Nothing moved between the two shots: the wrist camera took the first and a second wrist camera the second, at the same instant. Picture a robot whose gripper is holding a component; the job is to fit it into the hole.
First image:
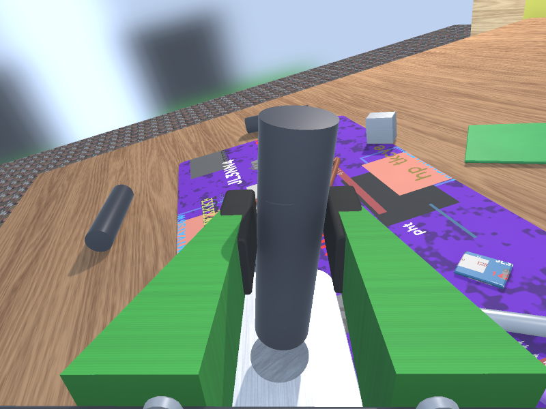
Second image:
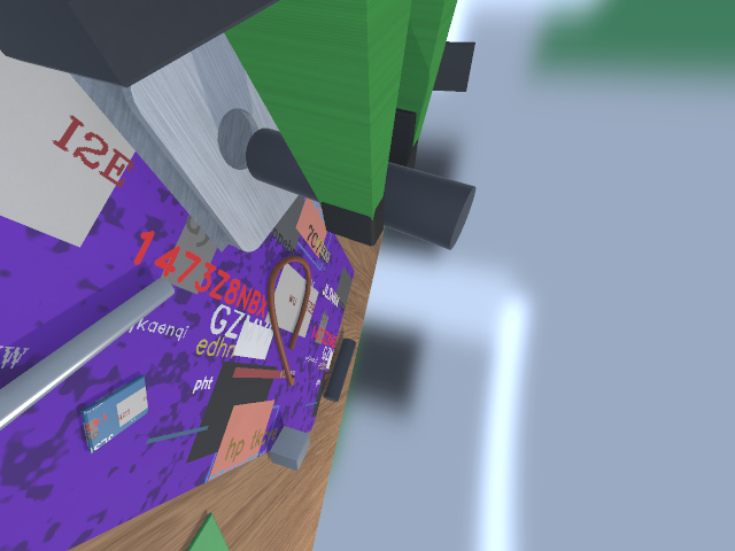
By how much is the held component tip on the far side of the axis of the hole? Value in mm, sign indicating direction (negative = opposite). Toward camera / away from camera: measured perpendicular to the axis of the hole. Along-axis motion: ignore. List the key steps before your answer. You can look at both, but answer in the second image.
The second image: tip at [265, 155], hole at [240, 140]
The first image: tip at [281, 326], hole at [279, 354]
Let g be the gap along the axis, d the offset away from the second image's camera, and s the offset downward in the second image
s ≈ 3.8 mm
In the second image it looks 10.3 mm out along the axis: 0.73 g + 0.69 d - 0.01 s = 10.3
In the first image it looks 1.7 mm across the axis (right is positive): -0.71 d + 0.7 s = 1.7
Solving: g = 12.9 mm, d = 1.4 mm
Final answer: 1.4

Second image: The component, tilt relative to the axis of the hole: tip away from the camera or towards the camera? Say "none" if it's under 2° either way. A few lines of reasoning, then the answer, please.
Tip at [265, 155]
50 mm back along its center line: [365, 188]
If it were straight, that would be at [371, 180]
The difference has a component of 3.5 px towards the camera
At about 0.94 px/mm, that's 3.5 / 0.94 = 3.7 mm
Its rear end leans asin(3.7 / 50) = 4° that way, so its tip points away from the camera
Final answer: Away

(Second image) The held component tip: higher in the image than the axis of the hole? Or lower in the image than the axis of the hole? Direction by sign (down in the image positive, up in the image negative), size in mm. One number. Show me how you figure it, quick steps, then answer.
Tip at [265, 155], hole at [240, 140]
Gap along the axis ≈ 13.0 mm
Pushed straight in, it lands at [242, 150]
Its miss has a component of 9.2 px down in the image
Scale that way ≈ 2.41 px/mm
Offset = 9.2 / 2.41 = 3.8 mm
Final answer: 3.8

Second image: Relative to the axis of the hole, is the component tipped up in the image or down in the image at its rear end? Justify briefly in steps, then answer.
Tip at [265, 155]
50 mm back along its center line: [365, 188]
If it were straight, that would be at [371, 180]
The difference has a component of 8.0 px down in the image
At about 2.73 px/mm, that's 8.0 / 2.73 = 2.9 mm
Its rear end leans asin(2.9 / 50) = 3° that way, so its tip points up in the image
Final answer: Down
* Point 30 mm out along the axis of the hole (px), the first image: [275, 304]
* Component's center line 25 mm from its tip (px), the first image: [285, 282]
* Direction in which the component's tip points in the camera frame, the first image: [-0.03, 0.85, 0.53]
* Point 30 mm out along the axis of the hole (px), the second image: [298, 153]
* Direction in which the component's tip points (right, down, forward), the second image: [-0.87, -0.38, 0.33]
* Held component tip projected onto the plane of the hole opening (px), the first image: [282, 346]
